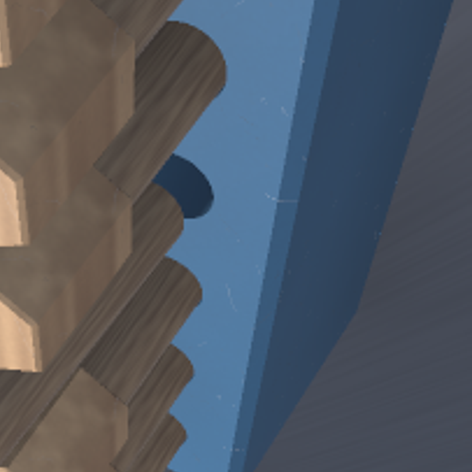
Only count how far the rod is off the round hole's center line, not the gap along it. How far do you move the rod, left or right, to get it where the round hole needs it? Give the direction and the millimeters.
0.8 mm right
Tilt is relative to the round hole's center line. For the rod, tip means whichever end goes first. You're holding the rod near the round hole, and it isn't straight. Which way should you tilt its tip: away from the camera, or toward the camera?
toward
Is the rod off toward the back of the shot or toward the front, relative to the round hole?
Toward the back
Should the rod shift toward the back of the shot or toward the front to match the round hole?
Toward the front
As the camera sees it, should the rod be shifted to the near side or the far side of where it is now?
the near side
